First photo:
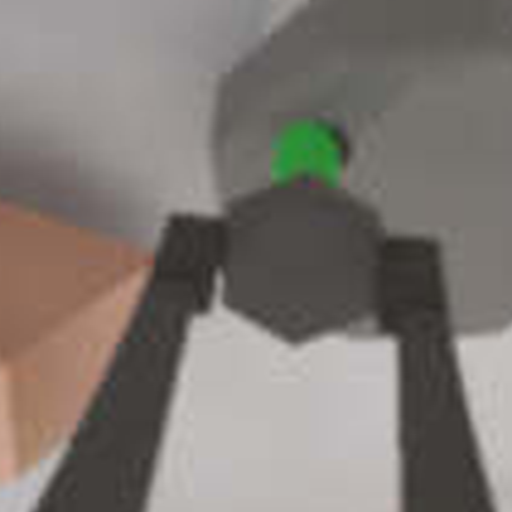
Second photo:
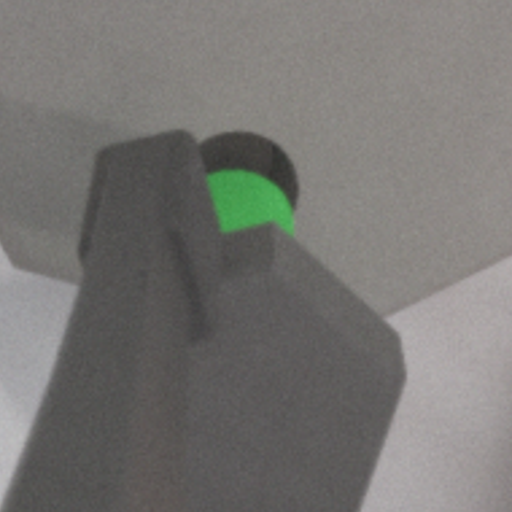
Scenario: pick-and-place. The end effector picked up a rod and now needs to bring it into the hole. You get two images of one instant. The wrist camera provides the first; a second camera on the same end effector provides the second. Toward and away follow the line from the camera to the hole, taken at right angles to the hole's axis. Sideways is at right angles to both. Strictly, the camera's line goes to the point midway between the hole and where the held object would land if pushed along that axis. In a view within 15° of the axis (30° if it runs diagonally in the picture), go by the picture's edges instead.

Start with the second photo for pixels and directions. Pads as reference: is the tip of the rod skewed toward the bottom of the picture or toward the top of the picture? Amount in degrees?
Down, 2°
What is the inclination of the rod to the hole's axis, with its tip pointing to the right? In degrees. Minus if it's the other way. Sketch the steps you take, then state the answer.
Tip at [233, 225]
30 mm back along its center line: [227, 393]
If it were straight, that would be at [311, 363]
The difference has a component of 87.9 px to the left
At about 13.23 px/mm, that's 87.9 / 13.23 = 6.6 mm
Its tail end leans asin(6.6 / 30) = 13° that way, so its tip points to the right
Answer: +13
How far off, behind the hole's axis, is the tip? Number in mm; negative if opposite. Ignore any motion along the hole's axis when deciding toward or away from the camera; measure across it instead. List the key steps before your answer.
The second photo: tip at [233, 225], hole at [234, 194]
The first photo: tip at [306, 151], hole at [318, 149]
Let g be the gap along the axis, d the offset away from the second photo's camera, and s the offset to the right in the second photo
s ≈ -1.5 mm
In the second photo it looks 2.5 mm out along the axis: 0.38 g + 0.92 d + 0.01 s = 2.5
In the first photo it looks 0.4 mm out along the axis: 0.7 g + 0.11 d + 0.71 s = 0.4
Solving: g = 1.8 mm, d = 2.0 mm
Answer: +2.0
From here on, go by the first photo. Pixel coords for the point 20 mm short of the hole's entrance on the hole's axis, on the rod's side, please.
[316, 236]
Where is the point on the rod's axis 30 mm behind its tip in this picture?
[301, 256]
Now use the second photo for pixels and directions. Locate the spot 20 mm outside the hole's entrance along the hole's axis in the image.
[282, 274]
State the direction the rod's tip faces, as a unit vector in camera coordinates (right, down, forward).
[-0.03, -0.43, 0.90]
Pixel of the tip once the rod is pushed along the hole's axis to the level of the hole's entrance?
[230, 219]
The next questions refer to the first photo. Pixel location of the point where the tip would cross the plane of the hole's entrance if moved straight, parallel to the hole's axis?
[306, 144]
